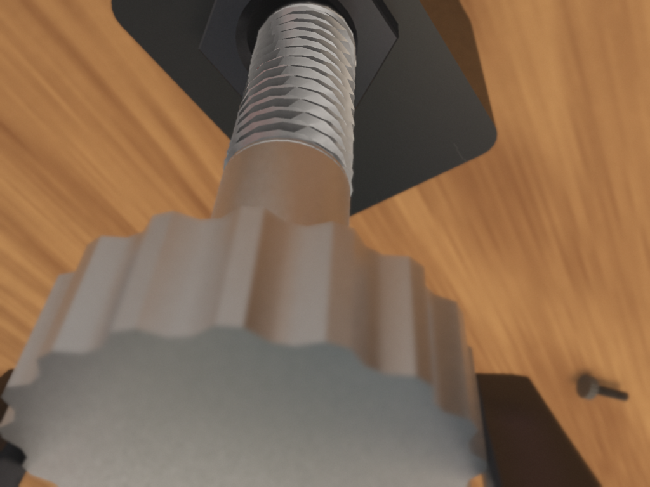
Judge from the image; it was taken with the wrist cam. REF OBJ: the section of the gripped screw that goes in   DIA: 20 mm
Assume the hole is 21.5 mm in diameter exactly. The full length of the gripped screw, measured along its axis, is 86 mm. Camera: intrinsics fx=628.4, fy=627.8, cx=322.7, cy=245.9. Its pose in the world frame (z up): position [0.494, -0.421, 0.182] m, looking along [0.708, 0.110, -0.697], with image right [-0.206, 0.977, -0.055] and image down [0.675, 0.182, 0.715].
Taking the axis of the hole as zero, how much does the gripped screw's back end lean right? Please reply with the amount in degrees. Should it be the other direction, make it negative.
0
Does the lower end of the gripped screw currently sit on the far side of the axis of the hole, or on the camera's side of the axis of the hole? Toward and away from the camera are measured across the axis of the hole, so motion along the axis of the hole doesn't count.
camera's side
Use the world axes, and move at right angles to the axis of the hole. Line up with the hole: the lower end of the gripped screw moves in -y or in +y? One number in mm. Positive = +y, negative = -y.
-2.0
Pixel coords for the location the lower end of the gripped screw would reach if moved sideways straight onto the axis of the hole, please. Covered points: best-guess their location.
(293, 60)
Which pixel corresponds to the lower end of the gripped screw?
(306, 48)
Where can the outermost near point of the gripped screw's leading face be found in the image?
(314, 4)
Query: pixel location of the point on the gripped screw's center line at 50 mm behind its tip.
(281, 222)
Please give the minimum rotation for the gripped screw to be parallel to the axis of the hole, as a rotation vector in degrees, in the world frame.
[0, 0, 0]
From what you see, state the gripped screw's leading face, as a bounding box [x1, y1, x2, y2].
[261, 4, 352, 88]
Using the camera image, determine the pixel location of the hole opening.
(296, 44)
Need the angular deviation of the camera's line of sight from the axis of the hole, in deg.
28°
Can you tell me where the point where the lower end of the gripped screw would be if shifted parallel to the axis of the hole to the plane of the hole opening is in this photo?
(309, 32)
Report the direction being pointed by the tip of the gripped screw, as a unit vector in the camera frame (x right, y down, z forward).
[0.05, -0.71, 0.70]
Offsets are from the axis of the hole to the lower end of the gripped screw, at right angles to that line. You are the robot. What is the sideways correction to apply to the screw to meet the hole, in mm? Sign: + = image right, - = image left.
-2.2 mm
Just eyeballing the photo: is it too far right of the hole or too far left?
It's too far right.
